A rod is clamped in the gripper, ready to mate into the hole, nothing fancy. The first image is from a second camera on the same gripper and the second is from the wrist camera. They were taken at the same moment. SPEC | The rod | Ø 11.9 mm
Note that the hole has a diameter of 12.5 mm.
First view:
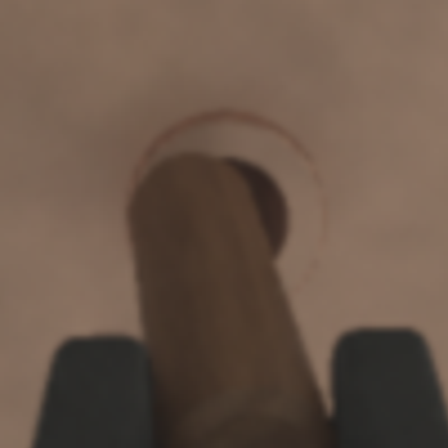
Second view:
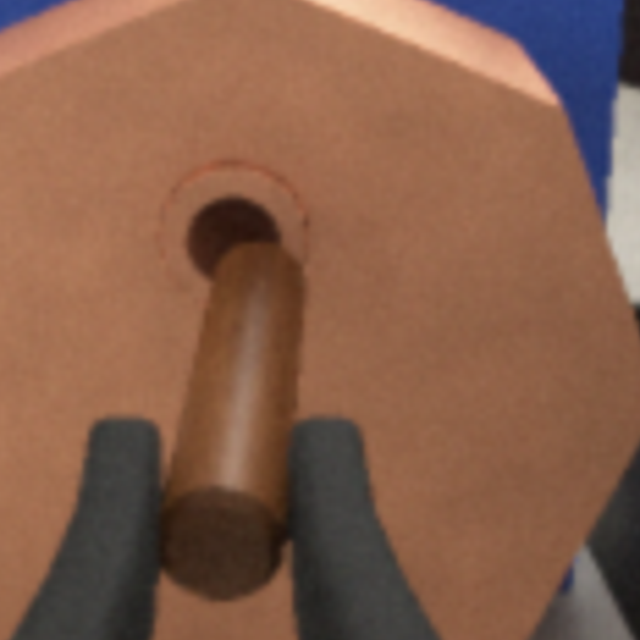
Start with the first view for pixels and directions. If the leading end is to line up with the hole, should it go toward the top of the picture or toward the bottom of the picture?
Down
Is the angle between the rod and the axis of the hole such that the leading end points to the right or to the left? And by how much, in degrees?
3° left
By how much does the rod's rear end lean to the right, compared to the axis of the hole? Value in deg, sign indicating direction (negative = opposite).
3
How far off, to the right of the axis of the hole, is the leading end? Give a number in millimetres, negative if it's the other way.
-3.6
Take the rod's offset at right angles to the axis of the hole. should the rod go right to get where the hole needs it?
yes
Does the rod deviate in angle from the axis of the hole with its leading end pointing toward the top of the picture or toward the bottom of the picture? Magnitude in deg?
1° down
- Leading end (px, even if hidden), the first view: [190, 212]
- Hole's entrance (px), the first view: [226, 221]
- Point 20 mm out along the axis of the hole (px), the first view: [233, 282]
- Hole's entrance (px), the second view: [233, 242]
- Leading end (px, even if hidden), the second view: [259, 282]
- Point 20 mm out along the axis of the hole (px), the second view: [229, 294]
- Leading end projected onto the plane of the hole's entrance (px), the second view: [260, 263]
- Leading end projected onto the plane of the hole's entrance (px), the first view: [189, 192]
